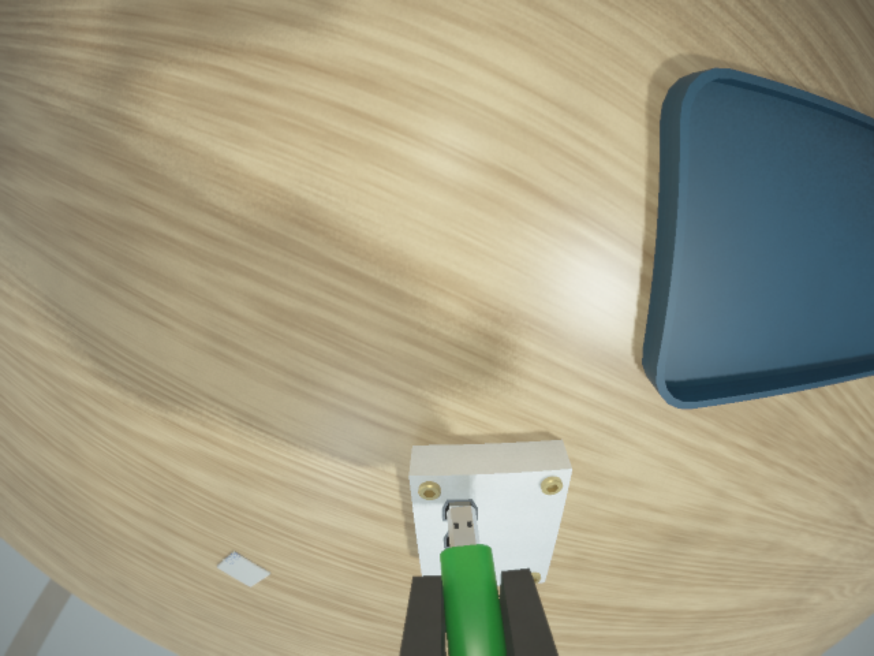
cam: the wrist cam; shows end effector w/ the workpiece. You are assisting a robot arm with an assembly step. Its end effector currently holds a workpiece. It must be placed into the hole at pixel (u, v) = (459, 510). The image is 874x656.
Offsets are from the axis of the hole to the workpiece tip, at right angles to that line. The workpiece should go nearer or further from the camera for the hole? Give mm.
Further, 7.0 mm.
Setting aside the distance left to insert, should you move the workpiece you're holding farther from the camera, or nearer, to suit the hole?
Farther
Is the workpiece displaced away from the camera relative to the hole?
No
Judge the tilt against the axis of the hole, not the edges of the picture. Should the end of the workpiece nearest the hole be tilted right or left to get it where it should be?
right
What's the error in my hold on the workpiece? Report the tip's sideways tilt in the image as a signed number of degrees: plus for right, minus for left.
-5°
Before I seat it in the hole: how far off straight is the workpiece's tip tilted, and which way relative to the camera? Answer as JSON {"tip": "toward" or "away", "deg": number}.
{"tip": "toward", "deg": 16}
